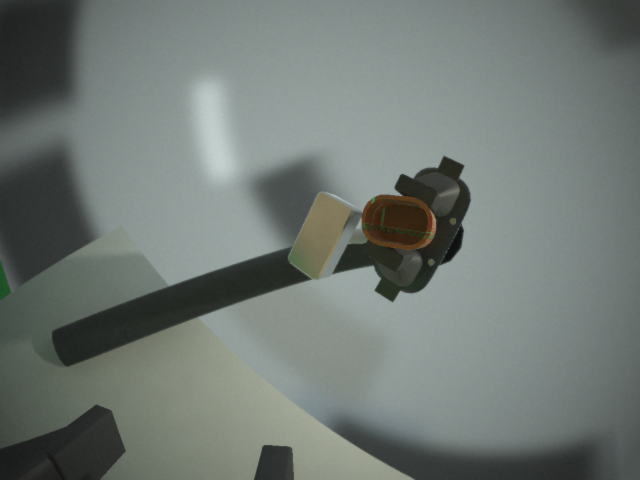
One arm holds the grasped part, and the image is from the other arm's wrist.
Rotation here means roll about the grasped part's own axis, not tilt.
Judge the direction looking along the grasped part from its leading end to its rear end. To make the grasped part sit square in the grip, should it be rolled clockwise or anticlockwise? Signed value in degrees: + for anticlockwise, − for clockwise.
-20
